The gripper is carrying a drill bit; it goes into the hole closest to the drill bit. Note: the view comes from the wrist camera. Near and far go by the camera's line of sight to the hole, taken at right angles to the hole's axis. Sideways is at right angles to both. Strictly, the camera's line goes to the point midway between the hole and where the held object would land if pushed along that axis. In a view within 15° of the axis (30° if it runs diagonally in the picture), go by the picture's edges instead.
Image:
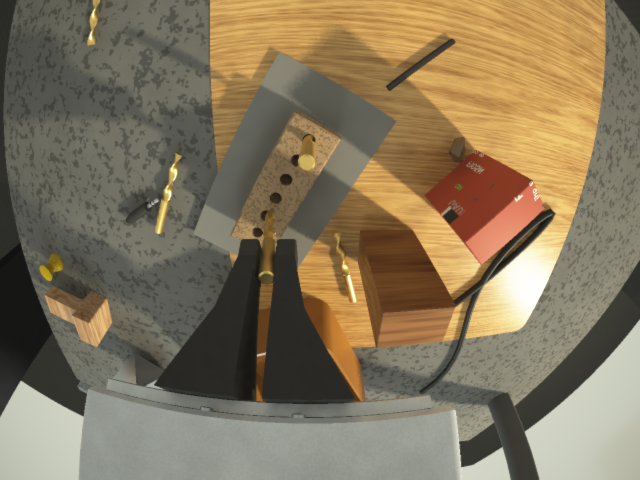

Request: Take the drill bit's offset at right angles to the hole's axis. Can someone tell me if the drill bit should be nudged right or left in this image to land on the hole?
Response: It should be nudged left.

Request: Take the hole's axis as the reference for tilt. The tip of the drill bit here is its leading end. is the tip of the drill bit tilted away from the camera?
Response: yes

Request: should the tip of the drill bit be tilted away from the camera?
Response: no

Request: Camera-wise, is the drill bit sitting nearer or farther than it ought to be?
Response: nearer

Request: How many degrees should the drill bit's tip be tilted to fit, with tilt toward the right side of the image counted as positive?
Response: 5°

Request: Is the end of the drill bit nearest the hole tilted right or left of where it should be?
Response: left

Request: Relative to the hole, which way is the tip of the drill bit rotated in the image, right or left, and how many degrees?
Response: Left, 5 degrees
